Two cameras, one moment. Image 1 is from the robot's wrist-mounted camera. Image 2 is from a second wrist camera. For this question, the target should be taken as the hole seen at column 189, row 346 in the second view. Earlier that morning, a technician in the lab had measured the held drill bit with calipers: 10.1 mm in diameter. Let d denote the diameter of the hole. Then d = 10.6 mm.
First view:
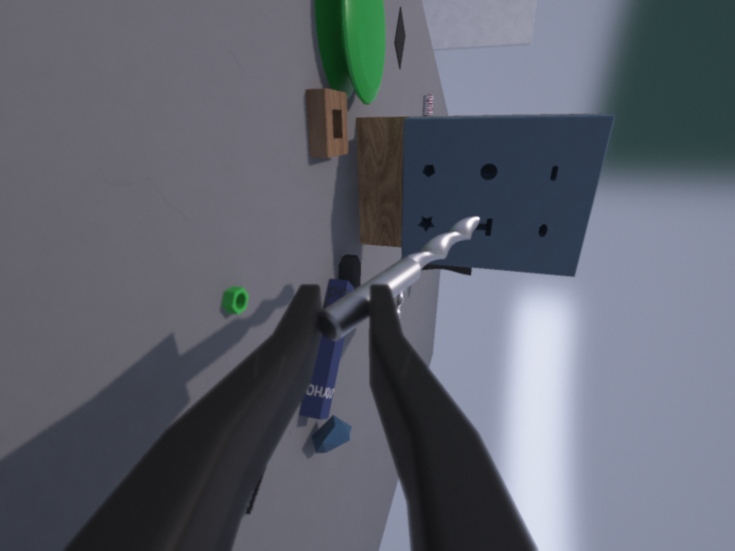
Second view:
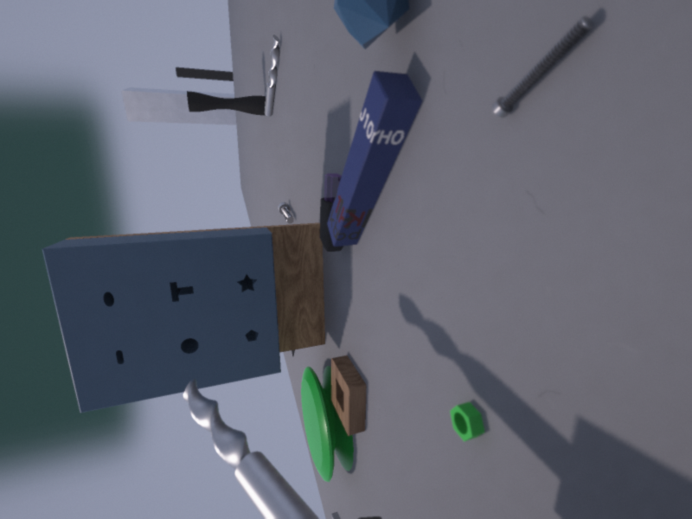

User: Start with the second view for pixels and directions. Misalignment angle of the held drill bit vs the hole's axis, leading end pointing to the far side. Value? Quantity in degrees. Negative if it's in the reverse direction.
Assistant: 8

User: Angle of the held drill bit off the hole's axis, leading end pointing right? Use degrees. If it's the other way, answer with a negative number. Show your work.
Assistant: Leading end at [190, 389]
50 mm back along its center line: [238, 452]
If it were straight, that would be at [177, 482]
The difference has a component of 58.1 px right
At about 3.31 px/mm, that's 58.1 / 3.31 = 17.6 mm
Its tail end leans asin(17.6 / 50) = 21° that way, so its leading end points left
=> -21

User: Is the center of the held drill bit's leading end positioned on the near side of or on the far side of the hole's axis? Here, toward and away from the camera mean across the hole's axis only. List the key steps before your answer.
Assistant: Leading end at [190, 389], hole at [189, 346]
Gap along the axis ≈ 72.2 mm
Pushed straight in, it lands at [199, 325]
Its miss has a component of 21.5 px to the near side
Scale that way ≈ 1.47 px/mm
Offset = 21.5 / 1.47 = 14.6 mm
=> Near side

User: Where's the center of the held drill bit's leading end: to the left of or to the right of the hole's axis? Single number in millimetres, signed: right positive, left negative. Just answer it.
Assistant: 3.6
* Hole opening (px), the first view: [488, 171]
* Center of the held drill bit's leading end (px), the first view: [472, 224]
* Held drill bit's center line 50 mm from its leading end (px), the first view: [421, 261]
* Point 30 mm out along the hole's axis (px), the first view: [489, 181]
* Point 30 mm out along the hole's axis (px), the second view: [185, 370]
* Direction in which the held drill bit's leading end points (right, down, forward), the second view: [-0.66, -0.14, 0.73]
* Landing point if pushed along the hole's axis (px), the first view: [475, 192]

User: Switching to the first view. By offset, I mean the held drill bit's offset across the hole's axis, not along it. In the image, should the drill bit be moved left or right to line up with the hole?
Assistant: Right

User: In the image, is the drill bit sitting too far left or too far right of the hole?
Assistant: Left

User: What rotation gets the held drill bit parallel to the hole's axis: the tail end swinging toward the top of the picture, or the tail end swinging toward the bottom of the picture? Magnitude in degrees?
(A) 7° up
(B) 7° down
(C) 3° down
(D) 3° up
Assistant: D

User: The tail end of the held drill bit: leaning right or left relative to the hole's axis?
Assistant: Left

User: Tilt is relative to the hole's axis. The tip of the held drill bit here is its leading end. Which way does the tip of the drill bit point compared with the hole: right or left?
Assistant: Right
